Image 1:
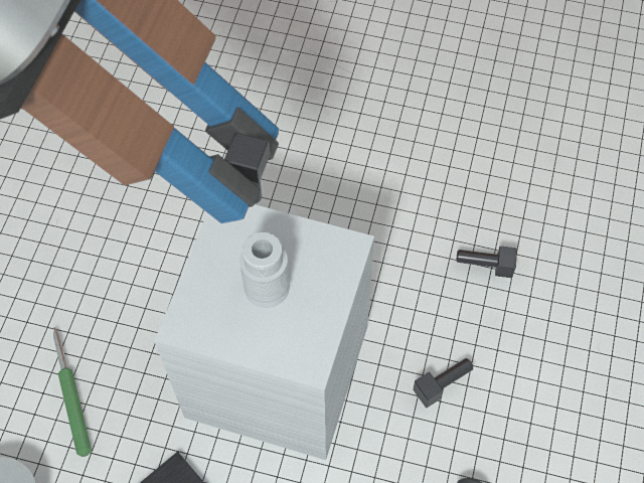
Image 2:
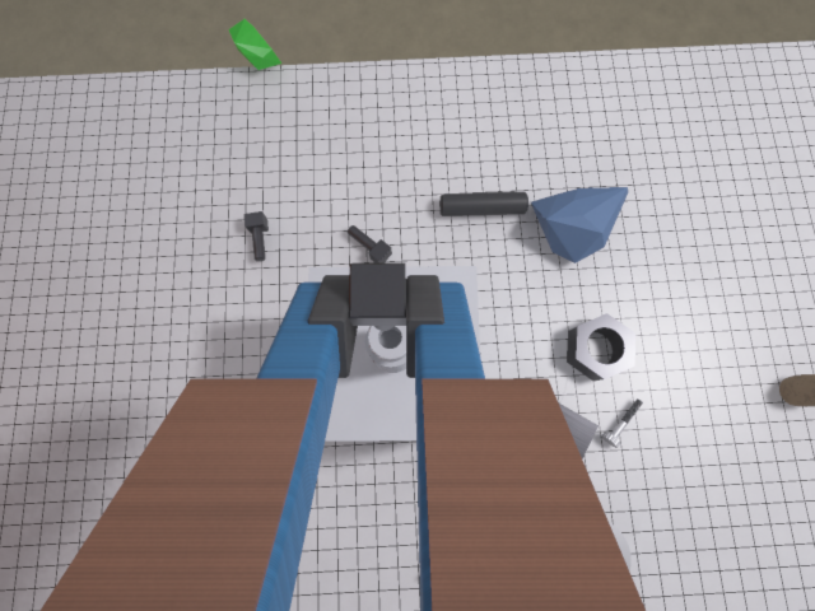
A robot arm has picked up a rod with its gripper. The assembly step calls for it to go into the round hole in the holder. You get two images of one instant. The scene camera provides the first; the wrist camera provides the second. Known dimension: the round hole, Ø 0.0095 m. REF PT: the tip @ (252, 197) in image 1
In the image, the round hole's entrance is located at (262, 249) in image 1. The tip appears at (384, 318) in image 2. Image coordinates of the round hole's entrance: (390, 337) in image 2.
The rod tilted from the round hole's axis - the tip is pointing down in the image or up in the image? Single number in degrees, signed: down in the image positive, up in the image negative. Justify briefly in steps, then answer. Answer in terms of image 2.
Tip at (384, 318)
30 mm back along its center line: (378, 294)
If it were straight, that would be at (378, 294)
The difference has a component of 0.0 px down in the image
At about 3.97 px/mm, that's 0.0 / 3.97 = 0.0 mm
Its upper end leans asin(0.0 / 30) = 0° that way
=> 0
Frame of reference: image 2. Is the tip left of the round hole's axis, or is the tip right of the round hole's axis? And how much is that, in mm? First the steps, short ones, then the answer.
Tip at (384, 318), round hole at (390, 337)
Gap along the axis ≈ 44.1 mm
Pushed straight in, it lands at (389, 340)
Its miss has a component of 0.6 px left
Scale that way ≈ 2.54 px/mm
Offset = 0.6 / 2.54 = 0.2 mm
=> left, 0.2 mm
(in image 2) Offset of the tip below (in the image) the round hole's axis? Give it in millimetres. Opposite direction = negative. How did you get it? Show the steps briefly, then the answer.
Tip at (384, 318), round hole at (390, 337)
Gap along the axis ≈ 44.1 mm
Pushed straight in, it lands at (389, 340)
Its miss has a component of 3.6 px down in the image
Scale that way ≈ 2.52 px/mm
Offset = 3.6 / 2.52 = 1.4 mm
=> 1.4
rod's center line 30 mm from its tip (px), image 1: (246, 156)
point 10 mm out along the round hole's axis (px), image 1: (260, 238)
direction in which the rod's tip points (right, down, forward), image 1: [0.00, 0.47, 0.88]
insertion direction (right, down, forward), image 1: [0.00, 0.47, 0.88]
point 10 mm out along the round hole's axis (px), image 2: (389, 332)
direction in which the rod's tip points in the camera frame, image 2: [0.00, 0.22, 0.97]
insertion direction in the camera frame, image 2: [0.00, 0.22, 0.97]
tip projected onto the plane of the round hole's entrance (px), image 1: (259, 247)
